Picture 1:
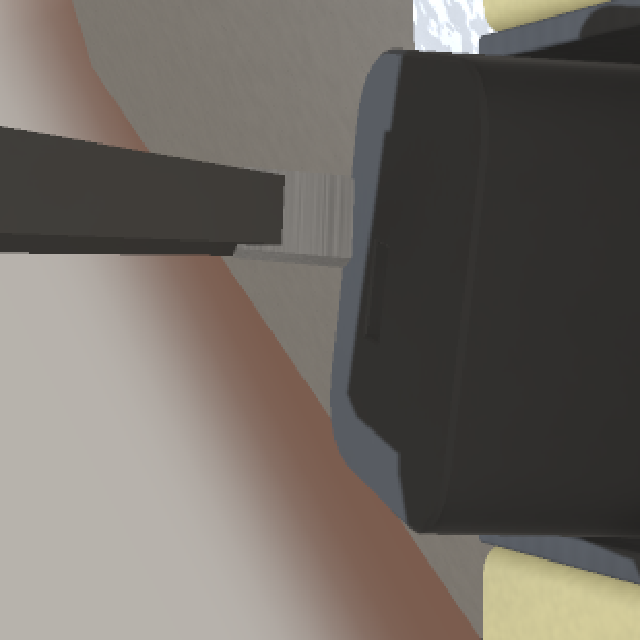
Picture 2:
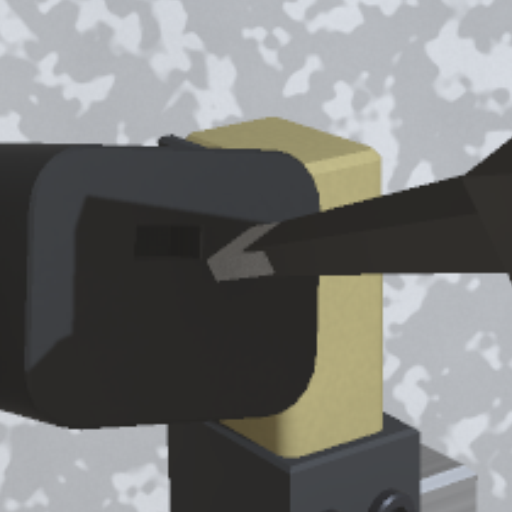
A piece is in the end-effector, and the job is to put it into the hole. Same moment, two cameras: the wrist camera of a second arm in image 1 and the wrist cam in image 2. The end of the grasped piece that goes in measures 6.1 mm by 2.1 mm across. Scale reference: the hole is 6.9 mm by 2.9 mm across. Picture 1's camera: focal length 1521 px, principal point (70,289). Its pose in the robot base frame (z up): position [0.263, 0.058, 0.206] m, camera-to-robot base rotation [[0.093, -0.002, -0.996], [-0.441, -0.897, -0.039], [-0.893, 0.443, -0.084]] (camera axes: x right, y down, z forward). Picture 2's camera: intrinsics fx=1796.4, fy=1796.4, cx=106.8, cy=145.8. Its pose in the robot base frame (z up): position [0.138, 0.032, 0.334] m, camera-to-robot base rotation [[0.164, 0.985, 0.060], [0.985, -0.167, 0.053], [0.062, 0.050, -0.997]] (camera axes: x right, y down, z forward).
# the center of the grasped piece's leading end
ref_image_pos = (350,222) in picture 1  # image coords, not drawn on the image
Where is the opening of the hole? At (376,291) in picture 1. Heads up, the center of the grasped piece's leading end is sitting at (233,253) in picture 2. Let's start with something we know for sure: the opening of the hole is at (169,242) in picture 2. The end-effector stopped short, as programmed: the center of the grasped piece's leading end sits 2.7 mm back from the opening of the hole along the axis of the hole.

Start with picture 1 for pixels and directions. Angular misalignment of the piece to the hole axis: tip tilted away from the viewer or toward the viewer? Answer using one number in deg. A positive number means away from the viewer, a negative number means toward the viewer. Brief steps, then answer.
If it were straight, the piece would be seen about 72° from end-on
It's seen about 80° from end-on
Its rear end leans 80 - 72 = 8° away from the viewer, so its tip points toward the viewer
Answer: -8
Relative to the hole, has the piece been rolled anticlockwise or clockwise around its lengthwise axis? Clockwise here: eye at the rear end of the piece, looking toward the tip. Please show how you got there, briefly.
Across its tip, its midline runs from (348,263) to (351,182)
Matched to the hole, that would run from (344,265) to (355,179)
So it's rolled about 29° anticlockwise
Answer: Anticlockwise
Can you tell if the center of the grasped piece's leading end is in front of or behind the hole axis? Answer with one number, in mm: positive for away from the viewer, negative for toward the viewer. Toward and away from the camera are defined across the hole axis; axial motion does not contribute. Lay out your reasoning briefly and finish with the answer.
Picture 1: tip at (350,222), hole at (376,291)
Picture 2: tip at (233,253), hole at (169,242)
Let g be the gap along the axis, d the offset away from picture 1's camera, and s the offset downward in picture 1
s ≈ -4.8 mm
In picture 1 it looks 2.0 mm out along the axis: 0.94 g + 0.33 d + 0.01 s = 2.0
In picture 2 it looks 0.4 mm across the axis (down is positive): -0.97 d + 0.24 s = 0.4
Solving: g = 2.7 mm, d = -1.6 mm
Answer: -1.6
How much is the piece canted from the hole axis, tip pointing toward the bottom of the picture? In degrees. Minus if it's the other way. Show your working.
Tip at (350,222)
20 mm back along its center line: (66,196)
If it were straight, that would be at (68,209)
The difference has a component of 14.3 px toward the top of the picture
At about 14.45 px/mm, that's 14.3 / 14.45 = 1.0 mm
Its rear end leans asin(1.0 / 20) = 3° that way, so its tip points toward the bottom of the picture
Answer: 3
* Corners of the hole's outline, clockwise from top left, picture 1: (374,240), (387,247), (377,343), (364,334)
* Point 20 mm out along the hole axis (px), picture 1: (100,280)
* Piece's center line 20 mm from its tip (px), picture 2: (388,231)
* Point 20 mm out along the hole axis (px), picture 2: (312,256)
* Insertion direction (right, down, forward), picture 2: [-0.53, -0.01, 0.85]
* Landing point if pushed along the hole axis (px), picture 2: (215,252)
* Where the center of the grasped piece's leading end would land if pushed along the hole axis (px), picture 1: (387,224)
